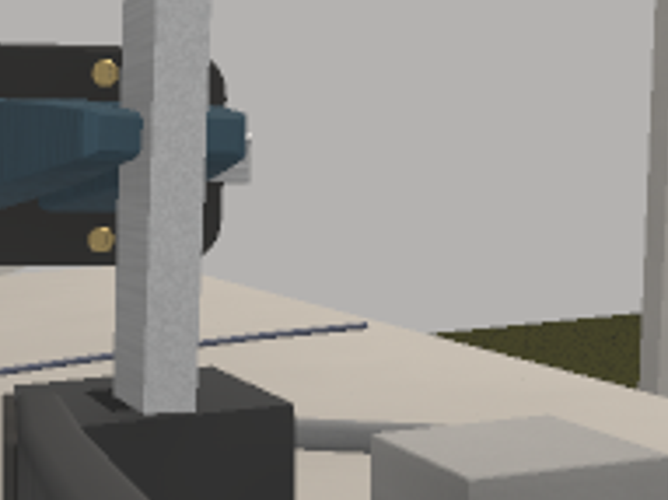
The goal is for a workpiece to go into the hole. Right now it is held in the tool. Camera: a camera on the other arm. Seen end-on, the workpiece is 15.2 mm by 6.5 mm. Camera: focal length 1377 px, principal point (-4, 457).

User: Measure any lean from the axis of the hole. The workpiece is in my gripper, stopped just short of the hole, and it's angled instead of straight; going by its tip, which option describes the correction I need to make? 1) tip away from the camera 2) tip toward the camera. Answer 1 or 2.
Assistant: 1

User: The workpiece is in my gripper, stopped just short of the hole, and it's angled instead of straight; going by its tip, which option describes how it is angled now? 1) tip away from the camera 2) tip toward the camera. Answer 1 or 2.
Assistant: 2

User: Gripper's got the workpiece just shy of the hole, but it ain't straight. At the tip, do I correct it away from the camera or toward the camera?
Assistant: Away

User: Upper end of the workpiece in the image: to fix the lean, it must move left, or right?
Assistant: left

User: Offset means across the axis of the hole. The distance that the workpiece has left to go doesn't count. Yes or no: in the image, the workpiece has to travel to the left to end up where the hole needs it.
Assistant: Yes

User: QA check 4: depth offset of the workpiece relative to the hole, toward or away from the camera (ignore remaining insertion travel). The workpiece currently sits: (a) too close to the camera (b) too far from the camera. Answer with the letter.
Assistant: a

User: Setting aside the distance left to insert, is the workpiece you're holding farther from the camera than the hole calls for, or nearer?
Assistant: Nearer
